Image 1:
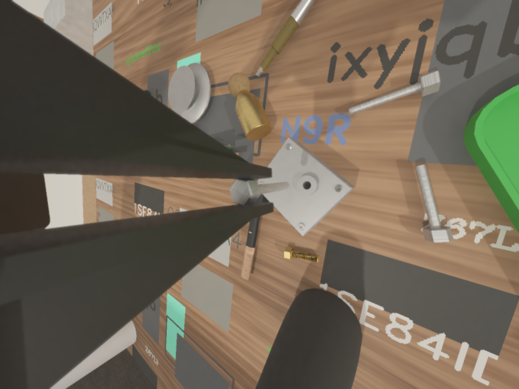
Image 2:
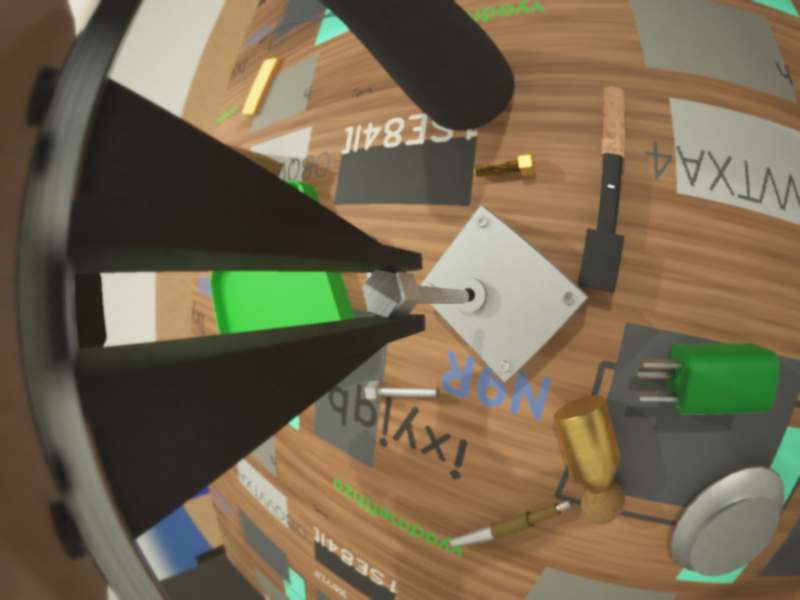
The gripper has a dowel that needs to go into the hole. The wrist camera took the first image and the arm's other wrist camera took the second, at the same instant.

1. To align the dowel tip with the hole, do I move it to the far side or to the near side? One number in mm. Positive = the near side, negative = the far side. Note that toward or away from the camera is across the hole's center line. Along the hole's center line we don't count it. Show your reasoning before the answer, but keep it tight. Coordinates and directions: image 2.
Image 2: tip at (462, 296), hole at (468, 294)
Image 1: tip at (285, 185), hole at (306, 185)
Let g be the gap along the axis, d the offset away from image 2's camera, and s the offset downward in image 2
s ≈ 0.5 mm
In image 2 it looks 2.2 mm out along the axis: 0.37 g + 0.93 d - 0.01 s = 2.2
In image 1 it looks 12.3 mm out along the axis: 0.31 g - 0.95 d + 0.01 s = 12.3
Solving: g = 21.1 mm, d = -6.0 mm
Final answer: -6.0
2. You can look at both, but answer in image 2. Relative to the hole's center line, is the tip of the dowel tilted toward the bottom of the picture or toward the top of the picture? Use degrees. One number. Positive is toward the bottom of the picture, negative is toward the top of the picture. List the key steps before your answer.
Tip at (462, 296)
30 mm back along its center line: (416, 294)
If it were straight, that would be at (416, 299)
The difference has a component of 4.6 px toward the top of the picture
At about 3.9 px/mm, that's 4.6 / 3.9 = 1.2 mm
Its back end leans asin(1.2 / 30) = 2° that way, so its tip points toward the bottom of the picture
Final answer: 2
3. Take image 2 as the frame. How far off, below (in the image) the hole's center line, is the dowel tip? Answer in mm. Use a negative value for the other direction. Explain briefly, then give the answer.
Tip at (462, 296), hole at (468, 294)
Gap along the axis ≈ 21.1 mm
Pushed straight in, it lands at (482, 295)
Its miss has a component of 1.3 px toward the bottom of the picture
Scale that way ≈ 2.5 px/mm
Offset = 1.3 / 2.5 = 0.5 mm
Final answer: 0.5
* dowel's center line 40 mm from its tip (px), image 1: (246, 191)
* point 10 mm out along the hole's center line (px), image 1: (301, 185)
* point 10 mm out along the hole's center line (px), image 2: (458, 295)
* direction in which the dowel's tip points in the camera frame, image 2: [0.56, 0.01, 0.83]
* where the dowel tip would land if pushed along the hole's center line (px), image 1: (298, 185)
